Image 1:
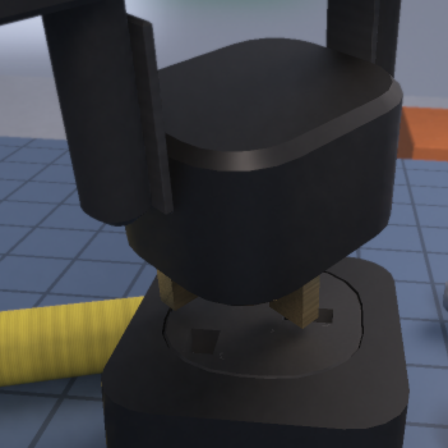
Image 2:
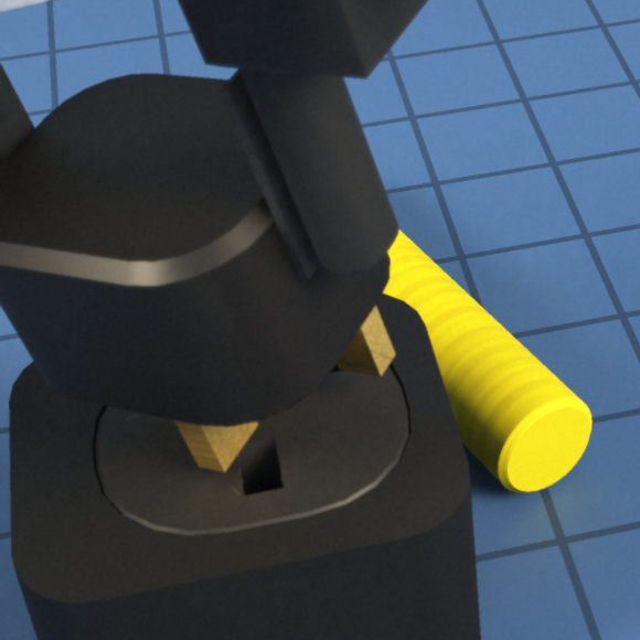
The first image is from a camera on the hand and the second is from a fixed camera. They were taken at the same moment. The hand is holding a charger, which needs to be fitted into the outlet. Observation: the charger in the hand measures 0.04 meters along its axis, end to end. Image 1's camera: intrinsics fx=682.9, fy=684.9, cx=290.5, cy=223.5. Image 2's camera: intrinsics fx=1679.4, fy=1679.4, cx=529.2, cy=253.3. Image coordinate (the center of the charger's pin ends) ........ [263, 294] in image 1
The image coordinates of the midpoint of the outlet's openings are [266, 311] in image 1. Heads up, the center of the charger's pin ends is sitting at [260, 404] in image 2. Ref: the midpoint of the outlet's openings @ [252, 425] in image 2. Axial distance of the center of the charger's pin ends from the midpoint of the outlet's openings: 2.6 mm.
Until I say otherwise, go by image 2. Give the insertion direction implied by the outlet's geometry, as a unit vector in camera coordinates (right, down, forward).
[0.02, 0.78, 0.63]
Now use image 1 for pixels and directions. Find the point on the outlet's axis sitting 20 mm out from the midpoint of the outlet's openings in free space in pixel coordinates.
[268, 207]
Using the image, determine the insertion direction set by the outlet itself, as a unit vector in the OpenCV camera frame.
[-0.04, 0.92, 0.39]
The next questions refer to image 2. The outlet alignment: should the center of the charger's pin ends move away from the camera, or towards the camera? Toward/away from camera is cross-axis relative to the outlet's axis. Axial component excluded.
towards
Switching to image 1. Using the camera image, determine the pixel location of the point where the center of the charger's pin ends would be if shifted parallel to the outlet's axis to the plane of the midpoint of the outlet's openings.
[263, 307]
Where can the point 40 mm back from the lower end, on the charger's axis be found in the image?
[257, 86]
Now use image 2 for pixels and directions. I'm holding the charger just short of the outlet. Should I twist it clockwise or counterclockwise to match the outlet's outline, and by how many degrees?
Counterclockwise, 39.3 degrees.
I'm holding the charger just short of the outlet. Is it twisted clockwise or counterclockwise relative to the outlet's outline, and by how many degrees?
Clockwise, 39.3 degrees.
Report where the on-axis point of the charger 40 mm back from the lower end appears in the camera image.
[142, 161]
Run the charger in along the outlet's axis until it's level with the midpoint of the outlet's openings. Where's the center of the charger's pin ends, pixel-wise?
[263, 419]
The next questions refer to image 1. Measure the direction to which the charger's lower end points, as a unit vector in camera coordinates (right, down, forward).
[0.00, 0.82, 0.57]
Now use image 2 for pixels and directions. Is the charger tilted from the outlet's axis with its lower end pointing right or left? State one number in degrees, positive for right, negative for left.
11.9
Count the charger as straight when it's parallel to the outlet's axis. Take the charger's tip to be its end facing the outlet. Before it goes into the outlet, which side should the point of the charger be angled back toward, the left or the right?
It should be angled back toward the left.
